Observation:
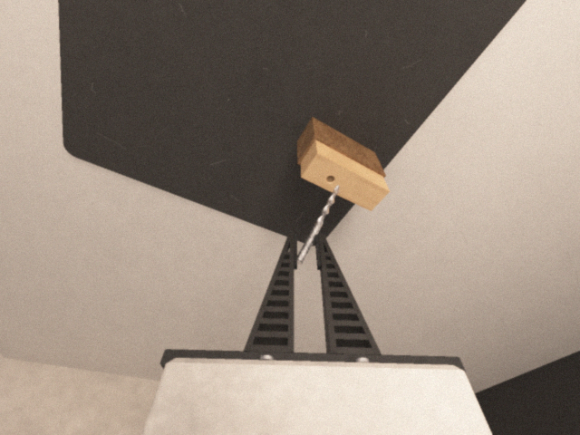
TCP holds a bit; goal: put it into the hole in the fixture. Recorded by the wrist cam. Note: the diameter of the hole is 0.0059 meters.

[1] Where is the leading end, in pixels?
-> (338, 187)
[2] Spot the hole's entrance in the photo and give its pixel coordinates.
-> (330, 179)
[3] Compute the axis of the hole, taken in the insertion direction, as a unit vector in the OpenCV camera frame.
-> [0.01, -0.65, 0.76]
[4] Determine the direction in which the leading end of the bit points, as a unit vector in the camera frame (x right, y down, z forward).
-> [0.42, -0.65, 0.63]
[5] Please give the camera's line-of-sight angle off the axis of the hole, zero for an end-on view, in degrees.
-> 33.0
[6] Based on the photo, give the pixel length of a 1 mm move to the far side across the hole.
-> 1.2
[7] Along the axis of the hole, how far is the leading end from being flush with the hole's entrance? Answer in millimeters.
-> 7.6 mm
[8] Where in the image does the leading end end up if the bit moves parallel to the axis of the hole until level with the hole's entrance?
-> (337, 181)
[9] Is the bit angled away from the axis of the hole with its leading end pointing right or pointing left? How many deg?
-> 24.8 deg right
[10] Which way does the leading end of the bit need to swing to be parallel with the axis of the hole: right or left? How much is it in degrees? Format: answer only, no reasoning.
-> 24.8 deg left
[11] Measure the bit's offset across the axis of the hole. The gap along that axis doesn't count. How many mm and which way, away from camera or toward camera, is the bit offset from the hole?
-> 3.2 mm away from the camera.
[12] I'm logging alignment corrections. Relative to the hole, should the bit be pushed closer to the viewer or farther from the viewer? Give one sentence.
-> It should be pushed closer to the viewer.
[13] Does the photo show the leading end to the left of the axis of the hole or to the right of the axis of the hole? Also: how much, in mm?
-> 4.2 mm right
